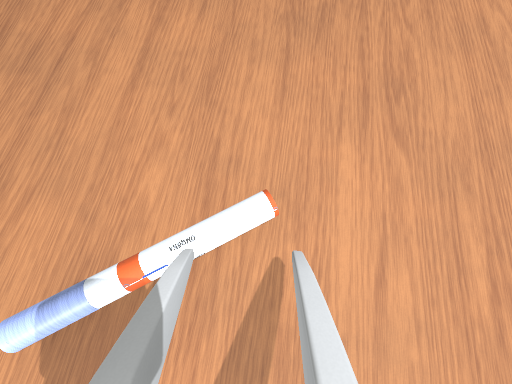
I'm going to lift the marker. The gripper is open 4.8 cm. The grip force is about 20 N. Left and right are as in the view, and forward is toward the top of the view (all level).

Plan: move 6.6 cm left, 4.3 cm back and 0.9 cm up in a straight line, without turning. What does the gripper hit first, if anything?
Nothing
